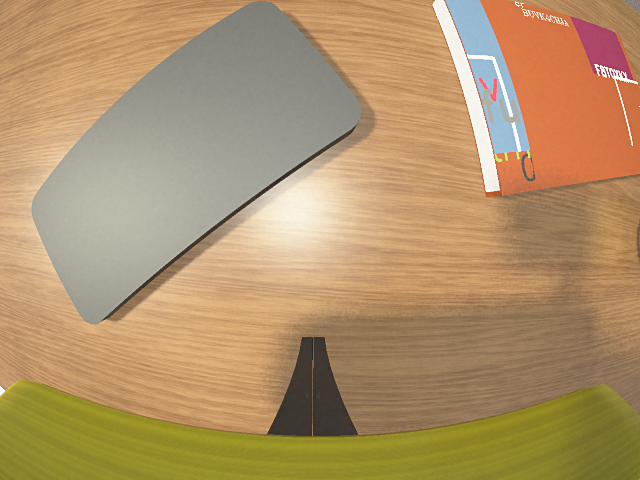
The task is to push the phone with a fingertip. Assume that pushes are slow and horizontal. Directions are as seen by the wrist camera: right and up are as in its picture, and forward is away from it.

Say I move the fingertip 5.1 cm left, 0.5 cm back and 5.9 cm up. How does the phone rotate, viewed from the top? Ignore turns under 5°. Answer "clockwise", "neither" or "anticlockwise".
neither

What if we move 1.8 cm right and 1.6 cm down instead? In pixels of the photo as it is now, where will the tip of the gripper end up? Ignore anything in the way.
(357, 378)
